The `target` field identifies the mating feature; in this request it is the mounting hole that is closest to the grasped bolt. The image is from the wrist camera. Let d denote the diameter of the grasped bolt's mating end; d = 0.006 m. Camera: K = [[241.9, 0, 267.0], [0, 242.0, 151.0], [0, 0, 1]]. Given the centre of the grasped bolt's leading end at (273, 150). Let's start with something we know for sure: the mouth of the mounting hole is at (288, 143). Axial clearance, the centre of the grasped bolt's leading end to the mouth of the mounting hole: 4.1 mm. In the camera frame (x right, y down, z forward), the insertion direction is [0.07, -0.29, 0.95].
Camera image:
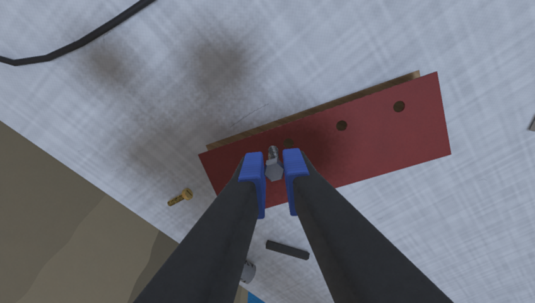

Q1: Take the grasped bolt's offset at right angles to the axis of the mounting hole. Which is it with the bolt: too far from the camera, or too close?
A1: Too far from the camera, 3.7 mm.

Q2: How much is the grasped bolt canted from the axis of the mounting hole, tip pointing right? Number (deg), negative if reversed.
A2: -4

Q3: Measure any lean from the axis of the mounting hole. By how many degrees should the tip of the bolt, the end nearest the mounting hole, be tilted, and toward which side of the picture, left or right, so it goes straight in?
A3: 4° to the right

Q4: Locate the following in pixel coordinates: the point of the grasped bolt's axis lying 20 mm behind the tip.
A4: (273, 161)

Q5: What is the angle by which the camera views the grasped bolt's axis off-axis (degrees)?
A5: 17

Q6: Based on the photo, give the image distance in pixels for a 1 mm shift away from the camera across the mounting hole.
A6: 1.6

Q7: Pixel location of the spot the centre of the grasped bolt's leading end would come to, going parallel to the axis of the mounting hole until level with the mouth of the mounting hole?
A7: (273, 148)
